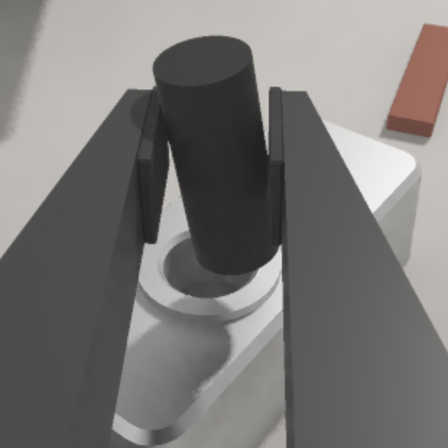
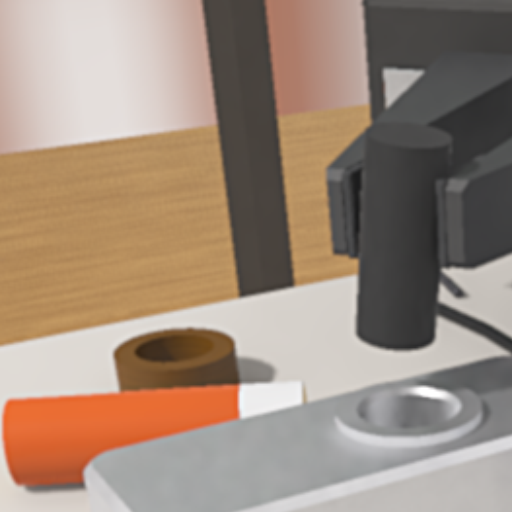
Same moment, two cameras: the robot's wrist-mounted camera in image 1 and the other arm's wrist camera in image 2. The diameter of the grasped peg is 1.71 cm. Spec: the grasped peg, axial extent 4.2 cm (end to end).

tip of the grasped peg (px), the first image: (237, 244)
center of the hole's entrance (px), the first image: (208, 260)
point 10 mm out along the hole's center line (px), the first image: (207, 224)
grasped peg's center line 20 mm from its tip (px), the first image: (221, 162)
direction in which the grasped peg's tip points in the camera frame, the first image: [0.14, 0.84, 0.52]
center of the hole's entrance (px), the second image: (408, 407)
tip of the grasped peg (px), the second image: (395, 334)
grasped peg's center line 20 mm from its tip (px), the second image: (401, 242)
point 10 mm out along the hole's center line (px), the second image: (406, 362)
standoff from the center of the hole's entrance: 12.3 mm
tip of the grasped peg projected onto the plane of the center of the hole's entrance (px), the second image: (399, 388)
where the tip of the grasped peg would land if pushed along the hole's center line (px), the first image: (237, 289)
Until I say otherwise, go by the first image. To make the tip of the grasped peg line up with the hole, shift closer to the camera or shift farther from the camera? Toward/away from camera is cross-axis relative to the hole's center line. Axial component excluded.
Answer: farther
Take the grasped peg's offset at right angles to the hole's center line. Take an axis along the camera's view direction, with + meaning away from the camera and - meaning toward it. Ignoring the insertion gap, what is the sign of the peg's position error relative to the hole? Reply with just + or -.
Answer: -
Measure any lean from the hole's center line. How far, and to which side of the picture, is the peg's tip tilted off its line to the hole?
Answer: 7.8° to the right
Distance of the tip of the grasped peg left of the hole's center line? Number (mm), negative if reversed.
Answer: -5.9
